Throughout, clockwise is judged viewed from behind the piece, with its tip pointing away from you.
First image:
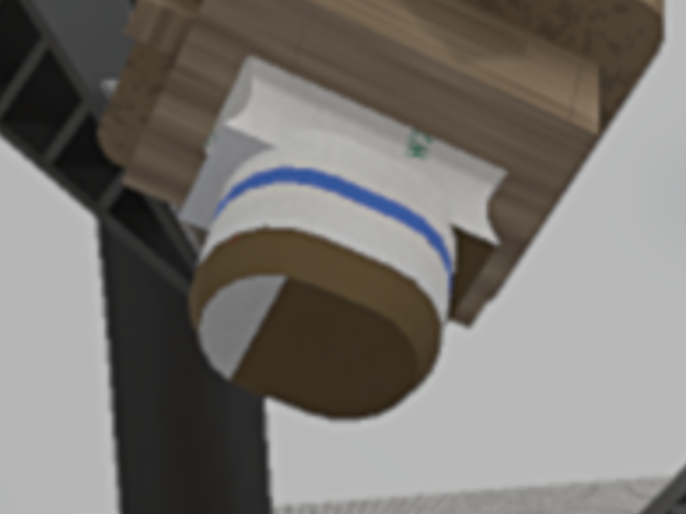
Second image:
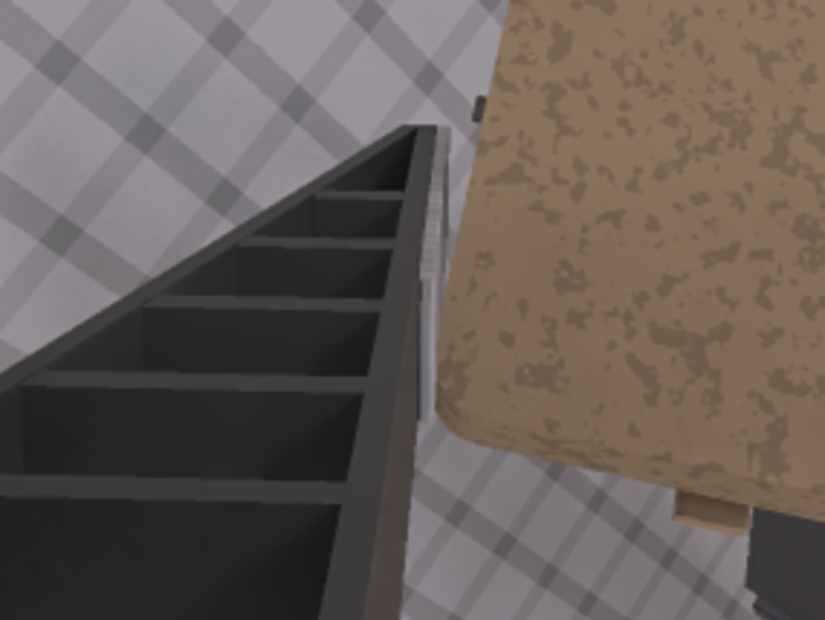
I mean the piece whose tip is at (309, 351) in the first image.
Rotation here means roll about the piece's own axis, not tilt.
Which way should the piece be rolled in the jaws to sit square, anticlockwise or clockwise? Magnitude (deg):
Anticlockwise, 10 deg
